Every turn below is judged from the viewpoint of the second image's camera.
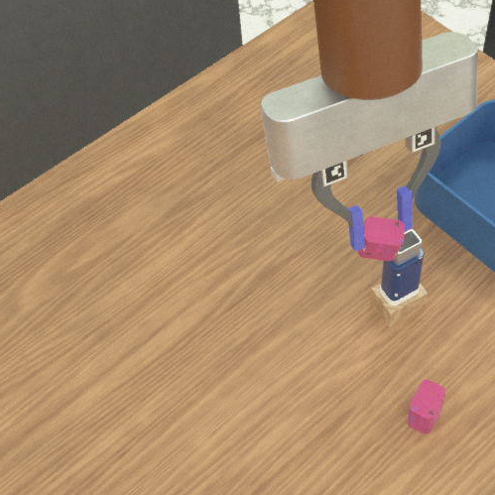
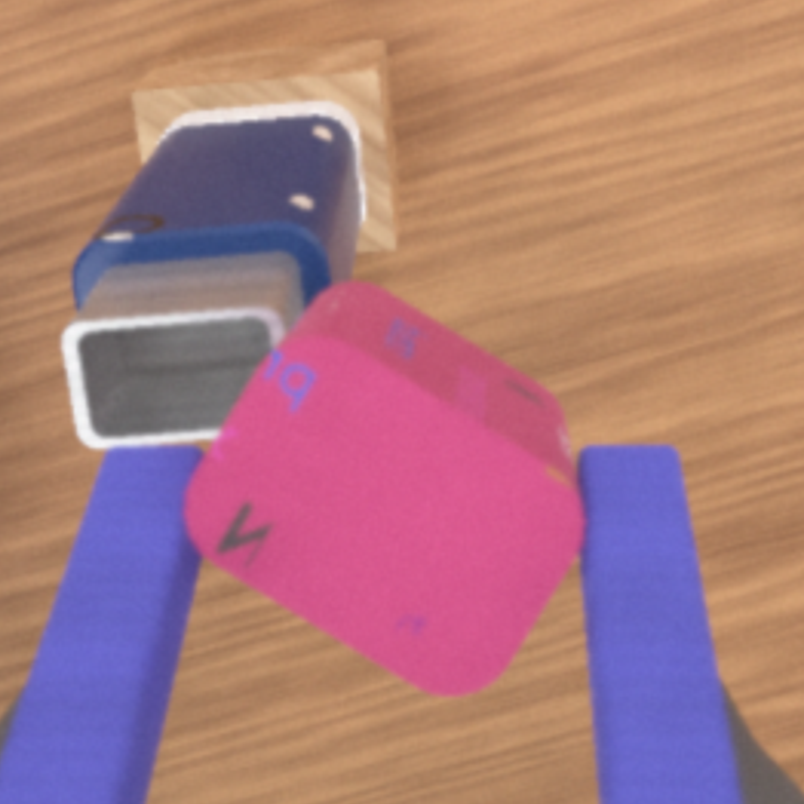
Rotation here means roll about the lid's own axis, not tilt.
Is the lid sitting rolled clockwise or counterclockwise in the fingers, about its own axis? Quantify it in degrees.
Clockwise, 31.4 deg
